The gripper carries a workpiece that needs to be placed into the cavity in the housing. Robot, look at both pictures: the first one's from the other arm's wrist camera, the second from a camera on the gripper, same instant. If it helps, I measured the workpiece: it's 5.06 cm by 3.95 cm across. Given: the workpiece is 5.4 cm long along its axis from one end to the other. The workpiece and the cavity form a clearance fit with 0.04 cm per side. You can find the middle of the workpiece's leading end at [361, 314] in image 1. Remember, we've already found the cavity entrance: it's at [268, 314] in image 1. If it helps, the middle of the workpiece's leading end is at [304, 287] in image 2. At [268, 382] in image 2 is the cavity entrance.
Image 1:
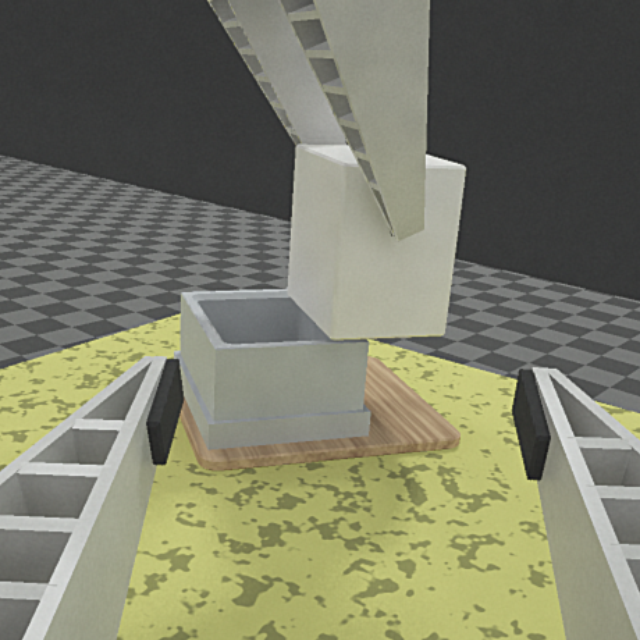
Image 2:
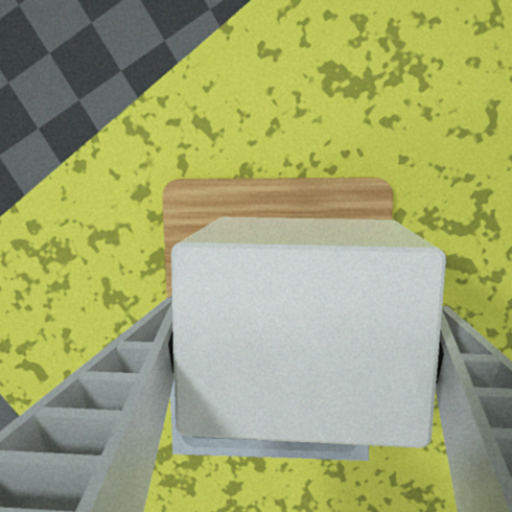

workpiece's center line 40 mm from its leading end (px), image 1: [371, 197]
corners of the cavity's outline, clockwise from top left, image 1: [196, 295], [300, 291], [349, 336], [227, 342]
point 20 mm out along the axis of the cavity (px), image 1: [271, 257]
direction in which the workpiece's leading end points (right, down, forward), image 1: [-0.06, 0.94, 0.32]
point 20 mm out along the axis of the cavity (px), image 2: [263, 411]
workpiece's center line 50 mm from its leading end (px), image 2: [303, 342]
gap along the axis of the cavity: 0.24 cm
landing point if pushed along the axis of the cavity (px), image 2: [305, 285]
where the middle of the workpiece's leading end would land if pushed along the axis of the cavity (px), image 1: [360, 320]
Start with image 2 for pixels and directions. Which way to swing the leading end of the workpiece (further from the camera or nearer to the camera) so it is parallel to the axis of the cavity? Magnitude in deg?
0°
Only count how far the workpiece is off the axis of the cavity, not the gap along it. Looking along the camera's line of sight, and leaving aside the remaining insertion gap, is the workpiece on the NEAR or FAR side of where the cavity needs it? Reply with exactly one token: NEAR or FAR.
NEAR
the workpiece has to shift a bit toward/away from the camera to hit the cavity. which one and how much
away, 31.0 mm
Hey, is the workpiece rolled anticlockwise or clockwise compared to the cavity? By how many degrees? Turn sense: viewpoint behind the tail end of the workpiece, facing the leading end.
clockwise, 1°
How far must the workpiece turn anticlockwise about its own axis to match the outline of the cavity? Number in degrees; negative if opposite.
+1
